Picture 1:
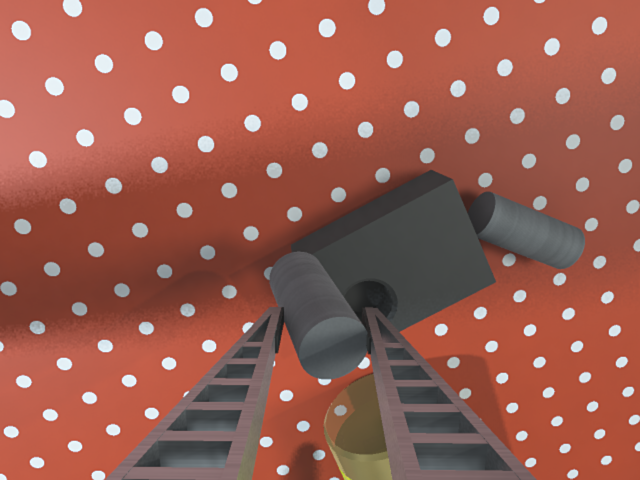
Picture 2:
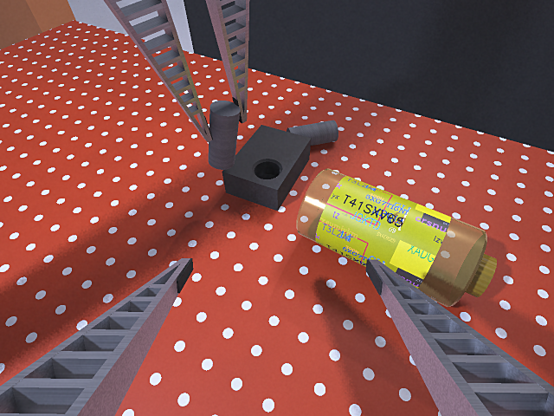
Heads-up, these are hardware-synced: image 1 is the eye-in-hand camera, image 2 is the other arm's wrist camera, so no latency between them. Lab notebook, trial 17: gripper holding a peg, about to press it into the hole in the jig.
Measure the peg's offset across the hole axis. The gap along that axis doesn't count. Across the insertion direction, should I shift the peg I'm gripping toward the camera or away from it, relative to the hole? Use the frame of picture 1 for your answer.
I should shift it away from the camera.

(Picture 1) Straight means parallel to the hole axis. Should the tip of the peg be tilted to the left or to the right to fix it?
The tip should be tilted to the right.

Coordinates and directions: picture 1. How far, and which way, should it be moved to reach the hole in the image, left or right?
26.5 mm right

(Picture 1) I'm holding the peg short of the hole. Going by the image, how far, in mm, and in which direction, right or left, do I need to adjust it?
26.5 mm, right

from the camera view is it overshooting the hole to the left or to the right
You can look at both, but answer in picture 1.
to the left

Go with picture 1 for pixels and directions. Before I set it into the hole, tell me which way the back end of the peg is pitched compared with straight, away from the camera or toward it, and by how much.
Away from the camera by 7°

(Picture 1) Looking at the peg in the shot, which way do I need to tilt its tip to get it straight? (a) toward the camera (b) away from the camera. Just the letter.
b
